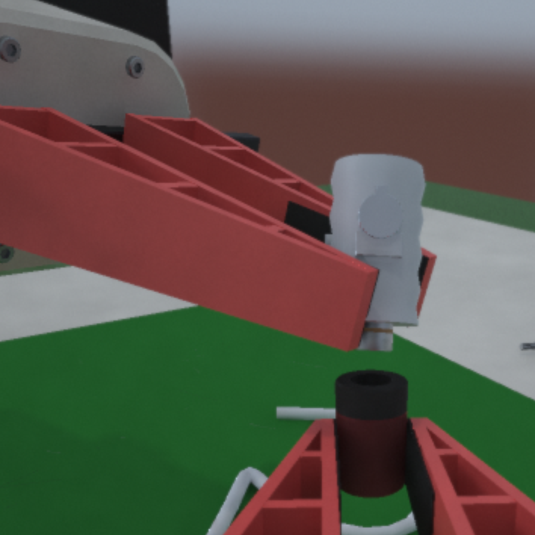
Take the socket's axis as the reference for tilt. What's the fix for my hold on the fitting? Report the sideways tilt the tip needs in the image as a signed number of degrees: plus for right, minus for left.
2°
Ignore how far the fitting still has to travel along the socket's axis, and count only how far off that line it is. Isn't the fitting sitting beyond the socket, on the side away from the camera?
No
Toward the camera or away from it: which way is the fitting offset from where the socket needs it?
Toward
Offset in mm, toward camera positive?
8 mm
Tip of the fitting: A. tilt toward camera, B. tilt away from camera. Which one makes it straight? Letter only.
B
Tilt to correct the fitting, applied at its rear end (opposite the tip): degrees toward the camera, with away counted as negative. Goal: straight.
16°
